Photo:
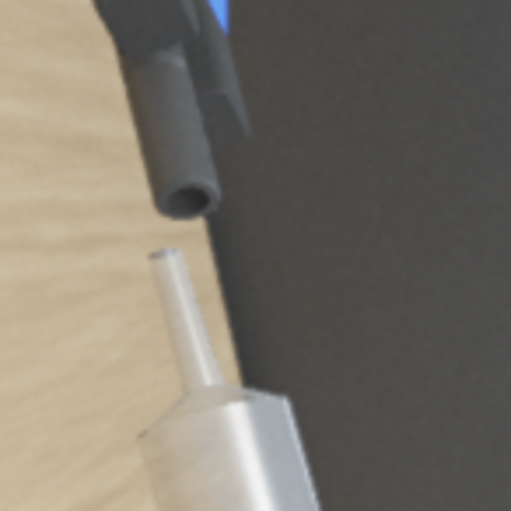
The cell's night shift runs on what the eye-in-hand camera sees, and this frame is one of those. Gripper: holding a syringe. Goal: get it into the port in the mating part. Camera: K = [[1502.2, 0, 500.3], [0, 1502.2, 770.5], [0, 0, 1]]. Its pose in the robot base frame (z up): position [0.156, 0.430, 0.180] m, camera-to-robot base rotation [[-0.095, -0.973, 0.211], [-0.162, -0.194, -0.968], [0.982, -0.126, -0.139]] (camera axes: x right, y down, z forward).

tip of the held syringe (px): (163, 253)
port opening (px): (187, 201)
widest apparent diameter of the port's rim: 44 px
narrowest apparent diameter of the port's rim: 28 px
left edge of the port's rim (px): (165, 206)
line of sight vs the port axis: 54 degrees

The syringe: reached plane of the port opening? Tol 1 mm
no
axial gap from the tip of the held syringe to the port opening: 1.02 cm
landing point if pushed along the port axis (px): (141, 164)

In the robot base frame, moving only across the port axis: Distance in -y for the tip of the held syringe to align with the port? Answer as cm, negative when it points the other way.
0.77

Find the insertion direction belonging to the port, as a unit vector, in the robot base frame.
[0.98, 0.00, -0.18]

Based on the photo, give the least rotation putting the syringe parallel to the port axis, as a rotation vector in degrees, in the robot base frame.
[-4, 3, -21]

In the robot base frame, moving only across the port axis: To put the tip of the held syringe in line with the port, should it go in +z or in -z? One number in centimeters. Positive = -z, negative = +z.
-0.19

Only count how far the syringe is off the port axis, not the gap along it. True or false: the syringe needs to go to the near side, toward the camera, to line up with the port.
False

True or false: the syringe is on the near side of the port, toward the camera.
True

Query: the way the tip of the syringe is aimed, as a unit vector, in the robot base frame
[0.92, 0.37, -0.12]

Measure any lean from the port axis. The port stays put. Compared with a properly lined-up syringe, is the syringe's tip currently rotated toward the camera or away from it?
The tip is rotated 22° toward the camera.

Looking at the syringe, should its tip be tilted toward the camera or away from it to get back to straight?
away
